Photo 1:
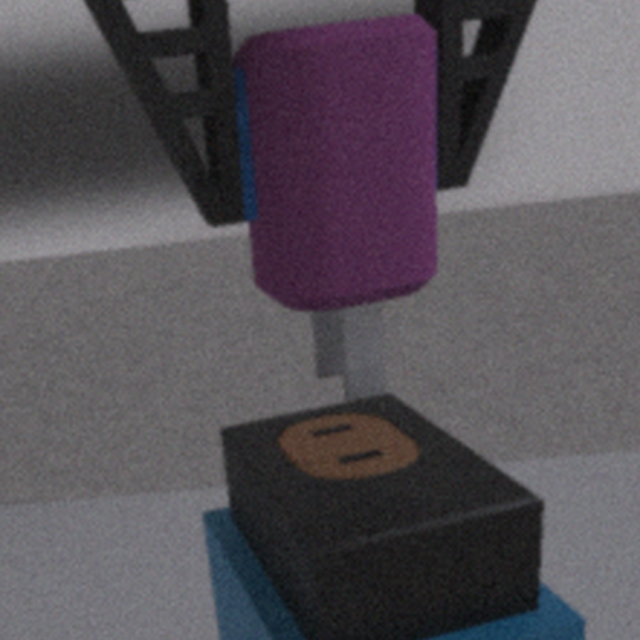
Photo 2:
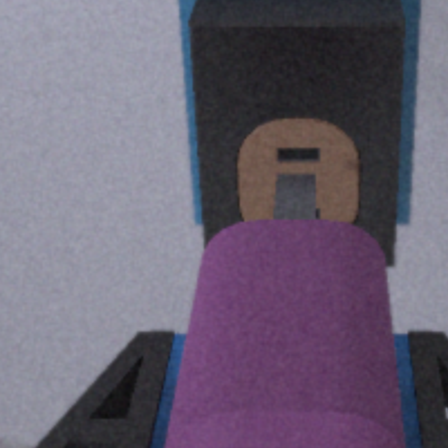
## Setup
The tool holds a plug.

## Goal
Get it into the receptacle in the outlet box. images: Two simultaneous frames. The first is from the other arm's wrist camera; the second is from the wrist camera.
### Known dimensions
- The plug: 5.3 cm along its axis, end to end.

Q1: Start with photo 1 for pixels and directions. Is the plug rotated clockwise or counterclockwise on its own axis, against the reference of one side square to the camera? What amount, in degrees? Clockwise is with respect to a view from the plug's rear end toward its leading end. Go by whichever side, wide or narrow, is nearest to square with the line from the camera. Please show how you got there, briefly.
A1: Across its leading end, its midline runs from (331, 389) to (367, 382)
Square to the camera, that would run from (330, 387) to (368, 385)
So it's rolled about 22° counterclockwise
So: 22° counterclockwise

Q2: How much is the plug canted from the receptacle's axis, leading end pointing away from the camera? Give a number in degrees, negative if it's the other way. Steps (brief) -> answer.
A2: If it were straight, the plug would be seen about 70° from end-on
It's seen about 70° from end-on
Its rear end leans 70 - 70 = 0°
So: 0

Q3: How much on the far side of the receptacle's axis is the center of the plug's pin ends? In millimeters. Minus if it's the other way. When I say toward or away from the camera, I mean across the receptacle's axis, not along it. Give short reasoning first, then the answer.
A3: Photo 1: leading end at (349, 386), receptacle at (345, 443)
Photo 2: leading end at (297, 209), receptacle at (298, 185)
Let g be the gap along the axis, d the offset away from photo 1's camera, and s the offset to the right in photo 1
s ≈ 1.2 mm
In photo 1 it looks 9.3 mm out along the axis: 0.91 g + 0.41 d = 9.3
In photo 2 it looks 3.9 mm out along the axis: 0.56 g + 0.78 d - 0.27 s = 3.9
Solving: g = 11.5 mm, d = -2.8 mm
So: -2.8

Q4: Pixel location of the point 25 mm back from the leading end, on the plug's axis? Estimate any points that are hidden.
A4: (341, 232)

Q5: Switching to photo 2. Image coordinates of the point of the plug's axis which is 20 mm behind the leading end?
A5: (293, 293)

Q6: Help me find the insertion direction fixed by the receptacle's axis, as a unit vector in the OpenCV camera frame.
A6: [0.00, -0.41, 0.91]

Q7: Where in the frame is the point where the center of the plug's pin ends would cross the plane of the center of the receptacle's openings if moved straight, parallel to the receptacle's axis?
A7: (298, 170)

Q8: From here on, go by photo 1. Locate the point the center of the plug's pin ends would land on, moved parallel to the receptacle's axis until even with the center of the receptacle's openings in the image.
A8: (352, 449)

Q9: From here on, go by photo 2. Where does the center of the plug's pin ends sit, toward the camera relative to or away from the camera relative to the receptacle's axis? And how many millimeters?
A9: 3.2 mm toward

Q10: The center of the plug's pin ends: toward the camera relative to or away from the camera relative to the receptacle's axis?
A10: toward
